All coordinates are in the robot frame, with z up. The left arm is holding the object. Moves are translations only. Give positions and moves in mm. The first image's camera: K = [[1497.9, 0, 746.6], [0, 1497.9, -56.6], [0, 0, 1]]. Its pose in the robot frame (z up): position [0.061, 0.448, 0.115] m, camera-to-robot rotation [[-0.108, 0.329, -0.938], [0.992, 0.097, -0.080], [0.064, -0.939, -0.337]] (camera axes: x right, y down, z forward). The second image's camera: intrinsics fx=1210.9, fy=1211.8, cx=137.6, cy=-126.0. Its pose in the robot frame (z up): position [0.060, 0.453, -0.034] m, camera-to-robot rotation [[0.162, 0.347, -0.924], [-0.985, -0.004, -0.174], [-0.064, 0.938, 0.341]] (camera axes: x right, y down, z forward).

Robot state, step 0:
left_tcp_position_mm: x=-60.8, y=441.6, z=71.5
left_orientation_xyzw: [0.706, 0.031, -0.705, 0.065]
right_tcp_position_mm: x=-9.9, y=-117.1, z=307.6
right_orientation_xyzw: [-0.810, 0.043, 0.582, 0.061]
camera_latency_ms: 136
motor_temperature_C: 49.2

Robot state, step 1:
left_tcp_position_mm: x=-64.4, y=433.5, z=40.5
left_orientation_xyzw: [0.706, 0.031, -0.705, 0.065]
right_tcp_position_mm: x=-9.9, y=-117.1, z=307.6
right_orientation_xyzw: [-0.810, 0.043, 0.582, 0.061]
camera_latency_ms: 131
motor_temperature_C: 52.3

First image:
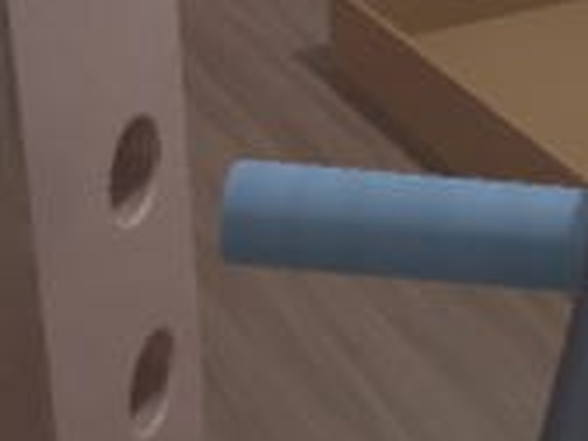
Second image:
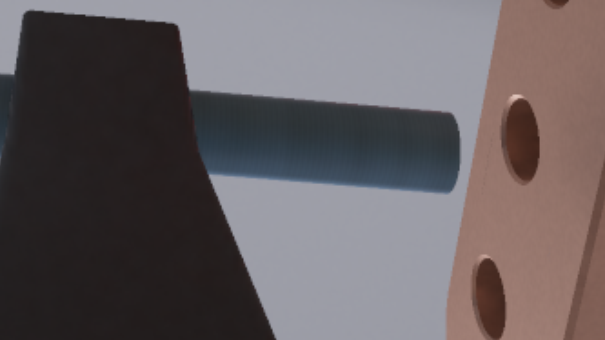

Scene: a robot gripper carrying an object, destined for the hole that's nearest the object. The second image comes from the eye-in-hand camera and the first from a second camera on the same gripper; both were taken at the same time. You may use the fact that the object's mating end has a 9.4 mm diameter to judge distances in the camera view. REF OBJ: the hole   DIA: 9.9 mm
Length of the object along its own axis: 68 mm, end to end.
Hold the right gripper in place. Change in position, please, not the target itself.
x=0.0, y=0.0, z=0.0
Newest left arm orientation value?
[0.706, 0.031, -0.705, 0.065]
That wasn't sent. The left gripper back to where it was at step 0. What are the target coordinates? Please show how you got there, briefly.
Now at x=-64.4, y=433.5, z=40.5
Move by x=3.6, y=8.1, z=31.0
x: -64.4 + 3.6 = -60.8
y: 433.5 + 8.1 = 441.6
z: 40.5 + 31.0 = 71.5
Final answer: x=-60.8, y=441.6, z=71.5
